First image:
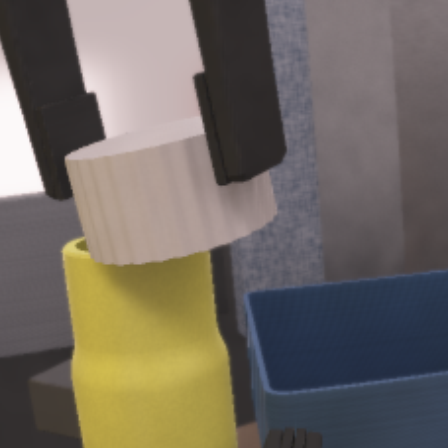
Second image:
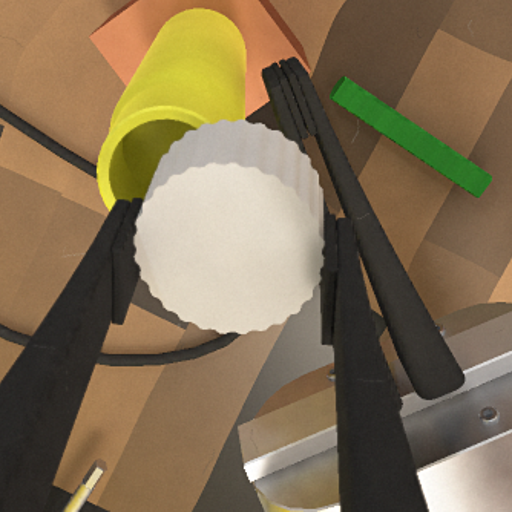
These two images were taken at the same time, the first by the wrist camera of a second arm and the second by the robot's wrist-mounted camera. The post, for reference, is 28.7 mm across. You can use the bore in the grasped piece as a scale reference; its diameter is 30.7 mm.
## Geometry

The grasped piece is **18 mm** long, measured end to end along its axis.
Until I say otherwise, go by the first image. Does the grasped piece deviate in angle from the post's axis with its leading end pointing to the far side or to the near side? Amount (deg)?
far side, 3°
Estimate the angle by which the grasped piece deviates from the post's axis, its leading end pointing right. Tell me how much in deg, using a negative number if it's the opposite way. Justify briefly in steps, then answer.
Leading end at (183, 230)
10 mm back along its center line: (170, 176)
If it were straight, that would be at (177, 175)
The difference has a component of 7.9 px left
At about 5.63 px/mm, that's 7.9 / 5.63 = 1.4 mm
Its rear end leans asin(1.4 / 10) = 8° that way, so its leading end points right
=> 8
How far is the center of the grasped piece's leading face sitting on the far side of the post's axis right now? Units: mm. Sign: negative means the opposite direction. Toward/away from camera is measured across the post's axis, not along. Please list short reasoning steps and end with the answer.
The first image: leading end at (183, 230), post at (134, 239)
The second image: leading end at (236, 199), post at (165, 175)
Let g be the gap along the axis, d the offset away from the first image's camera, and s the offset to the right in the first image
s ≈ 9.2 mm
In the first image it looks 0.6 mm out along the axis: 0.98 g + 0.18 d - 0.01 s = 0.6
In the second image it looks 15.0 mm across the axis (right is positive): -0.8 d + 0.6 s = 15.0
Solving: g = 2.9 mm, d = -11.8 mm
=> -11.8
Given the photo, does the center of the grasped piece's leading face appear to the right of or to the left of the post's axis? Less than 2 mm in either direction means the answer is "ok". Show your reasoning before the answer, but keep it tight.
Leading end at (183, 230), post at (134, 239)
Gap along the axis ≈ 2.8 mm
Pushed straight on, it lands at (184, 245)
Its miss has a component of 48.8 px right
Scale that way ≈ 5.32 px/mm
Offset = 48.8 / 5.32 = 9.2 mm
=> right
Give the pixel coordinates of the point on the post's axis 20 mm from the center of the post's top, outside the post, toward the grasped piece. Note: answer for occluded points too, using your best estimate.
(124, 136)
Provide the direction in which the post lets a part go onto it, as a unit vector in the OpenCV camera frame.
[0.07, 0.99, 0.15]
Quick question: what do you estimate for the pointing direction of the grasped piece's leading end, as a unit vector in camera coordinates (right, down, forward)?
[0.20, 0.95, 0.22]
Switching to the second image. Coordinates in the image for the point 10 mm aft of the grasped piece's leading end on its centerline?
(232, 226)
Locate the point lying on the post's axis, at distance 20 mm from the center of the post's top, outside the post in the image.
(154, 216)
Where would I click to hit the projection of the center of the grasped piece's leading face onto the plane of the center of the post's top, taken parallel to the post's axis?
(237, 193)
